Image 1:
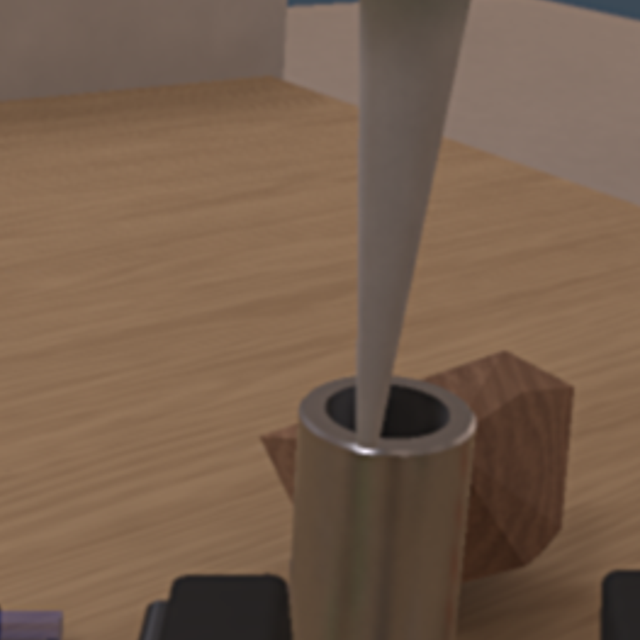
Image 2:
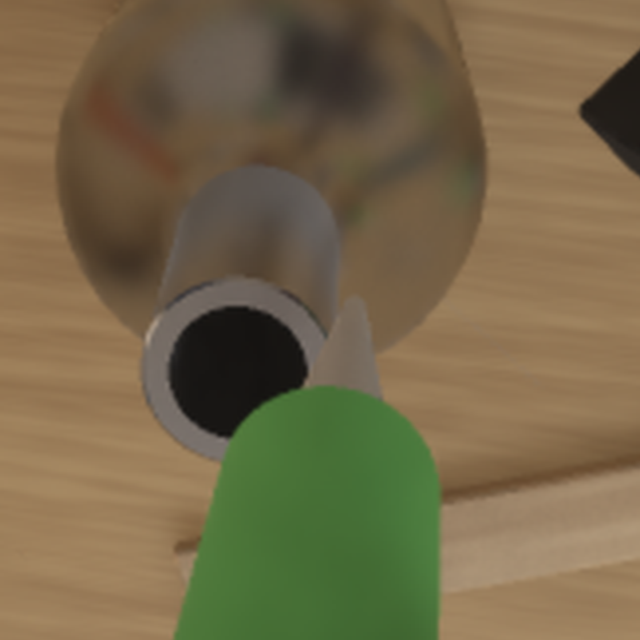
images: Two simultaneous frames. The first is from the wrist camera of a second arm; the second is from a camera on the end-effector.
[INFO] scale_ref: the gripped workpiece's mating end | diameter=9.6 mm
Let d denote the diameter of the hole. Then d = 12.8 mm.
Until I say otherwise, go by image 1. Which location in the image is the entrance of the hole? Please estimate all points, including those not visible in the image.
[387, 410]

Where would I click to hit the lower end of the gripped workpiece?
[366, 445]

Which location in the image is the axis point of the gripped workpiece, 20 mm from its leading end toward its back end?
[389, 238]

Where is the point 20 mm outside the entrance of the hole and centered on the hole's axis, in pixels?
[402, 222]

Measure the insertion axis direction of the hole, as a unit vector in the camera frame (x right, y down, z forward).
[-0.06, 0.95, 0.31]

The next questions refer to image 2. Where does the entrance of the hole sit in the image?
[237, 373]

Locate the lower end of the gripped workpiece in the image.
[354, 306]

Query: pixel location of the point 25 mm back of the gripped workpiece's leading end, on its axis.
[341, 401]

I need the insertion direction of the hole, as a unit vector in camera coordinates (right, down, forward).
[0.12, -0.21, 0.97]

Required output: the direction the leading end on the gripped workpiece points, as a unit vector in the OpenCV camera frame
[0.16, -0.21, 0.96]

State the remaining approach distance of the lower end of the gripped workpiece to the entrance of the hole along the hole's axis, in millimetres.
2 mm

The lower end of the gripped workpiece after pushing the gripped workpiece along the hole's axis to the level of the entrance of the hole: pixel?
[354, 298]

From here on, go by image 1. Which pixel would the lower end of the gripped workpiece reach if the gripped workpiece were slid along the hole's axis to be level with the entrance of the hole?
[365, 468]

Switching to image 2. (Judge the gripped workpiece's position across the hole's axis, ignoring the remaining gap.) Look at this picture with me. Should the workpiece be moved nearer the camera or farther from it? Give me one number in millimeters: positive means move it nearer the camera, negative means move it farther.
-8 mm

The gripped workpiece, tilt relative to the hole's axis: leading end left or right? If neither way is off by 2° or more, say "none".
Right

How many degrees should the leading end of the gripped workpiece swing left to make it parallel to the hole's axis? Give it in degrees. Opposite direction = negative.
2.5

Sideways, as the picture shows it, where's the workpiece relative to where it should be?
Too far right

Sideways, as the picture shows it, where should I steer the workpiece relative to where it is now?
Further left

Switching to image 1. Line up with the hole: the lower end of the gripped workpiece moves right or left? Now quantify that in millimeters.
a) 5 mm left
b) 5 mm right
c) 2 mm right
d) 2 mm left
c

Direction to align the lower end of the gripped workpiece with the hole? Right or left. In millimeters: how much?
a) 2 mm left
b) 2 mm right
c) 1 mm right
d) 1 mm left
b

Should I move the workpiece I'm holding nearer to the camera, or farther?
I should move it farther.

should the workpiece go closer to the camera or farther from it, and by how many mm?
farther from the camera, 13 mm
